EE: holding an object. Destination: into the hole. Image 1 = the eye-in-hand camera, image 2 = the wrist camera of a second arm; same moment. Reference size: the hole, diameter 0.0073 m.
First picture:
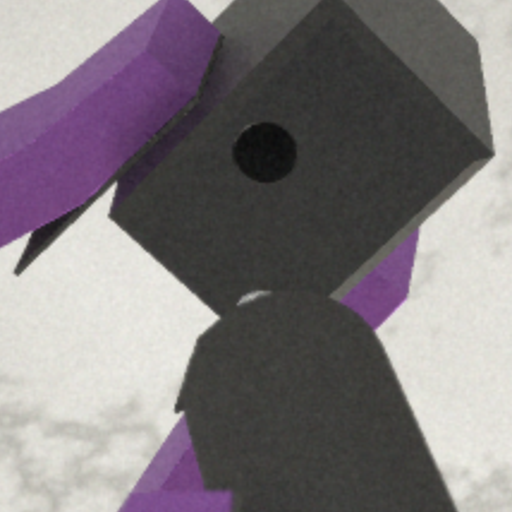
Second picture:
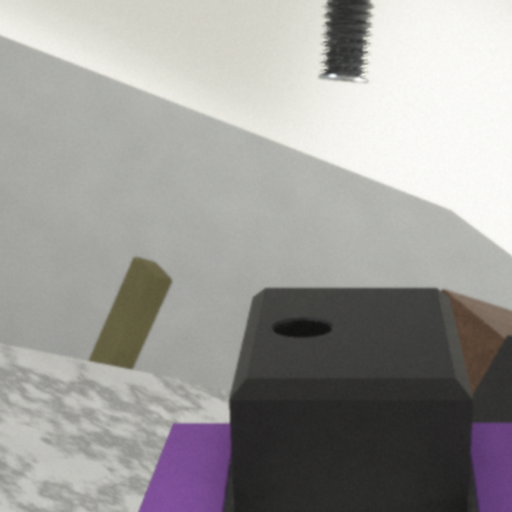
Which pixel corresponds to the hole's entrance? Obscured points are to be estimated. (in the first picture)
(265, 154)
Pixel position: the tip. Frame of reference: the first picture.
(260, 316)
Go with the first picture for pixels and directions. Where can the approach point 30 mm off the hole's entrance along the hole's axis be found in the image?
(253, 255)
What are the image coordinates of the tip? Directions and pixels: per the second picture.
(343, 81)
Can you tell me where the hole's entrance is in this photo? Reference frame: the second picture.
(302, 327)
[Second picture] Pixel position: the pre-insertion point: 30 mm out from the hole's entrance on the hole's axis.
(297, 74)
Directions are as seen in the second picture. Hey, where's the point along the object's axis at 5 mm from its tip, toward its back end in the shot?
(347, 33)
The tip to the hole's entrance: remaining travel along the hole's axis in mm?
29.8 mm
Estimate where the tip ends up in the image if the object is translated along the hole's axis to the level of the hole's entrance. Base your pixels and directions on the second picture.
(344, 339)
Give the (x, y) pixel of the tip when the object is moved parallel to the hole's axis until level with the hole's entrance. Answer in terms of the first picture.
(270, 210)
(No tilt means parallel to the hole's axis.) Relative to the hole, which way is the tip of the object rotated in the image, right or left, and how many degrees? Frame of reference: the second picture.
Left, 5 degrees
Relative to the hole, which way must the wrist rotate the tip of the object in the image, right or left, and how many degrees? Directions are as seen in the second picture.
Right, 5 degrees
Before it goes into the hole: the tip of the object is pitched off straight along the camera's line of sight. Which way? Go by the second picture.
Toward the lens
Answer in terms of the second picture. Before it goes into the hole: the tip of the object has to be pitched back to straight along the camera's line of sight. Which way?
Away from the lens
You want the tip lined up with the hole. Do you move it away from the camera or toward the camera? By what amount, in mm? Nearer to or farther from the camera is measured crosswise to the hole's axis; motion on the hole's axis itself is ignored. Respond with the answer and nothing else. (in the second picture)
Away, 4.7 mm
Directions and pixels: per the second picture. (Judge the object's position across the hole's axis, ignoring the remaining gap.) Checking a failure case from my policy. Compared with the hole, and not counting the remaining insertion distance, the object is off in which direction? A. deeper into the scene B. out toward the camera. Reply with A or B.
B
